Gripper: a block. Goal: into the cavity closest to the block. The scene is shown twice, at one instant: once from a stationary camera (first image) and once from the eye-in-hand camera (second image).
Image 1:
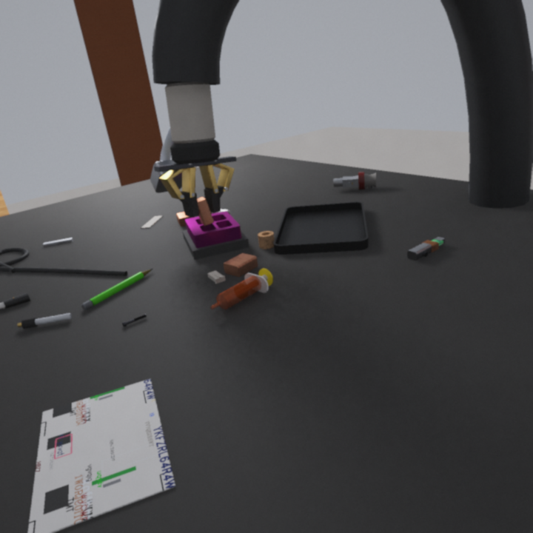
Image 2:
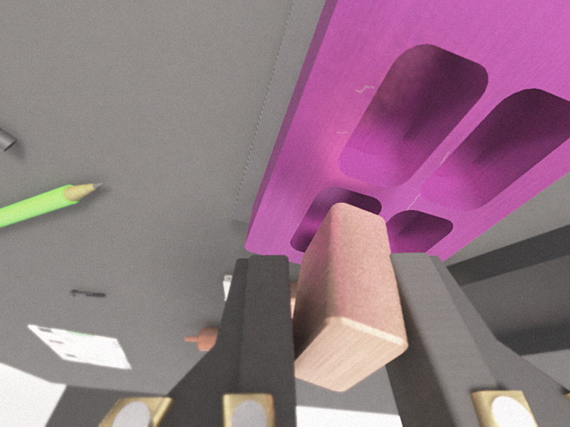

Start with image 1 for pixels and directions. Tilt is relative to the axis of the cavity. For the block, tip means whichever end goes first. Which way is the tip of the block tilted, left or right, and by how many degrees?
Right, 9.5 degrees
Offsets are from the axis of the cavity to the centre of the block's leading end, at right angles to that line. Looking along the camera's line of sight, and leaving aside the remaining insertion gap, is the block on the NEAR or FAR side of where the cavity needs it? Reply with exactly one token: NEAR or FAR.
FAR
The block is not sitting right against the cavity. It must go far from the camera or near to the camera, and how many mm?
Near to the camera, by 1.7 mm.
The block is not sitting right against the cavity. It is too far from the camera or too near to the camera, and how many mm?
Too far from the camera, by 1.7 mm.
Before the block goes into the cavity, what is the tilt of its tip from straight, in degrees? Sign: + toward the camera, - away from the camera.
+4.2°
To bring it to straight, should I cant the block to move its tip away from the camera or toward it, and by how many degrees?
Tip away from the camera, 4.2°
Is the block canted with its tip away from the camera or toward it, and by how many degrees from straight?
Tip toward the camera, 4.2°
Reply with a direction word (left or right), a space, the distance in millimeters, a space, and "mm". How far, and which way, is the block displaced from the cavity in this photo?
right 1.0 mm
